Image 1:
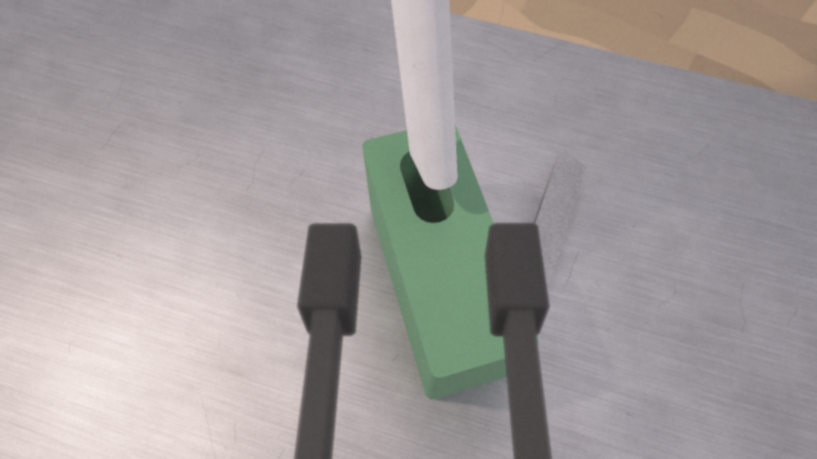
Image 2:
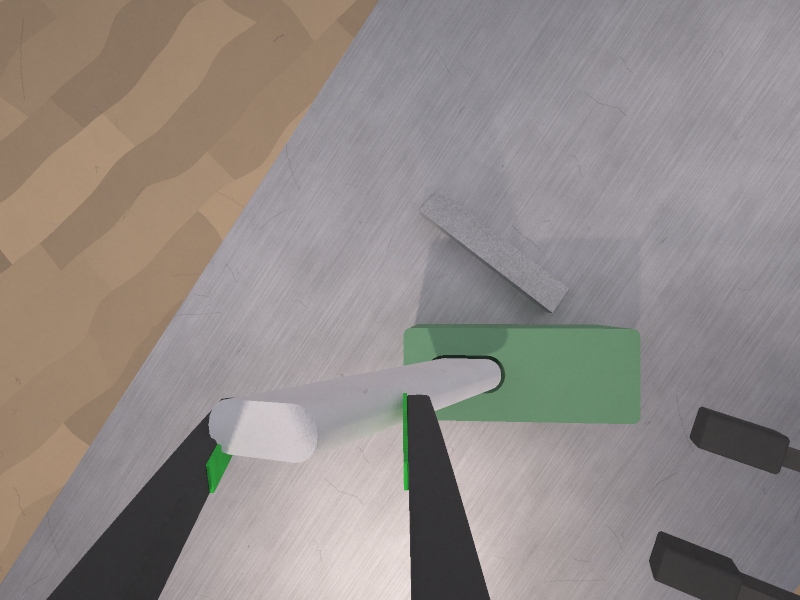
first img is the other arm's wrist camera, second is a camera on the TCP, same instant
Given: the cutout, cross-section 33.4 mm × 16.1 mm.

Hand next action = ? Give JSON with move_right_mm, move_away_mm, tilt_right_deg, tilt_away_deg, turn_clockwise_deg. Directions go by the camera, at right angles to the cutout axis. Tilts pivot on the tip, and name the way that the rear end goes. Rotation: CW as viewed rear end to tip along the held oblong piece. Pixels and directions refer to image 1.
{"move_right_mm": -1.7, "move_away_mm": -0.8, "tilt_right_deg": 7, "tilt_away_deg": -20, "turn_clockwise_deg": 1}
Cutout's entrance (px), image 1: (426, 184)
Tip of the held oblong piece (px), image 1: (432, 163)
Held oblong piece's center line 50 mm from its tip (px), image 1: (421, 34)
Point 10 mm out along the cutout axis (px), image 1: (427, 172)
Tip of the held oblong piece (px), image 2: (465, 373)
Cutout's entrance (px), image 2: (465, 374)
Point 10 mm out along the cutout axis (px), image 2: (465, 377)
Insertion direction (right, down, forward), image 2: [0.10, 0.01, 1.00]
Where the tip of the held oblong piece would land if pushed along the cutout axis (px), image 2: (464, 369)
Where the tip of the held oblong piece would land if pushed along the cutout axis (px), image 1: (431, 183)

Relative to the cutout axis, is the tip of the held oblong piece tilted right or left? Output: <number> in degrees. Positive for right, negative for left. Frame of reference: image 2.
22

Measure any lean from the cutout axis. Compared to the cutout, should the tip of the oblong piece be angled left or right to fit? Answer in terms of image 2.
Left.
